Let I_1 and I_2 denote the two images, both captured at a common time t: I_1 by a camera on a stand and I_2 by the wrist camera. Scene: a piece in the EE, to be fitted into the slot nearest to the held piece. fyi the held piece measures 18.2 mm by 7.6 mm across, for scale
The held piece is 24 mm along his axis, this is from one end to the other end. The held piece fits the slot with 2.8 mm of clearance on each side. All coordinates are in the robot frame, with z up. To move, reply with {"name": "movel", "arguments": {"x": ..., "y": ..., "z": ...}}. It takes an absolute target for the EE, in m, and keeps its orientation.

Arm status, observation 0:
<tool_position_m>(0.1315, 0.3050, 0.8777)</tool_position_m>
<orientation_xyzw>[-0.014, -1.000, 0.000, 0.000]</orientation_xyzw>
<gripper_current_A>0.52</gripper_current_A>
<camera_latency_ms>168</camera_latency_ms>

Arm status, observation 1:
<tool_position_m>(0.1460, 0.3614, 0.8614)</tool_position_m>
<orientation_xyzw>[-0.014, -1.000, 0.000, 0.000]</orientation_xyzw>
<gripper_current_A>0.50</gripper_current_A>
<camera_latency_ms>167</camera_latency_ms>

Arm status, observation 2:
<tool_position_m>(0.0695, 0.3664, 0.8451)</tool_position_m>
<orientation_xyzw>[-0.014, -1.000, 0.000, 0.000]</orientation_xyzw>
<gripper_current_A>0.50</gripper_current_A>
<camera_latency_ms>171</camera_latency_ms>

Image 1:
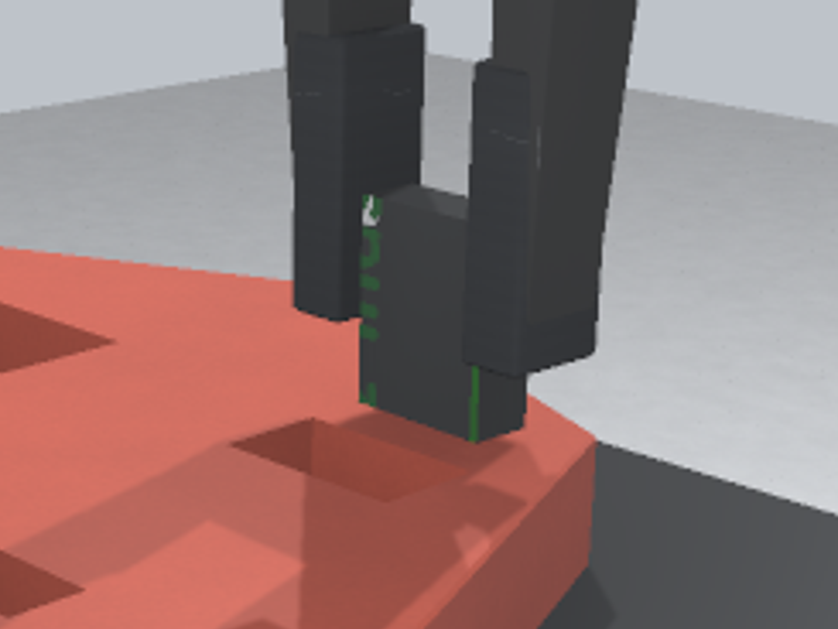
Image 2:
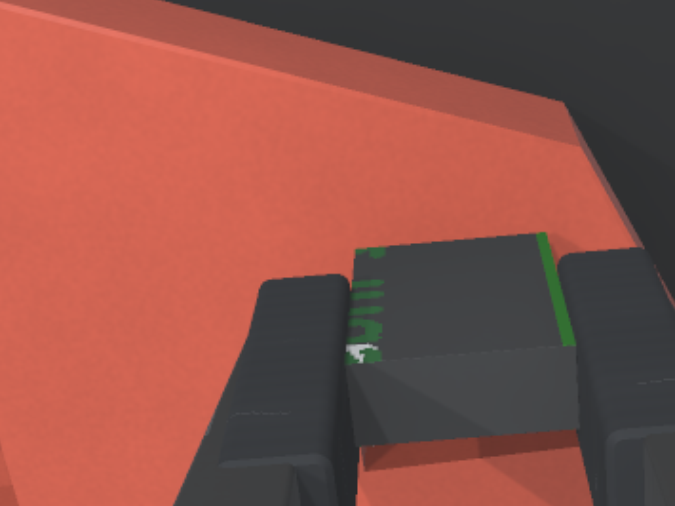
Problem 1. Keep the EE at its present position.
{"name": "movel", "arguments": {"x": 0.0695, "y": 0.3664, "z": 0.8451}}
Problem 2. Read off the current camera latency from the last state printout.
171 ms
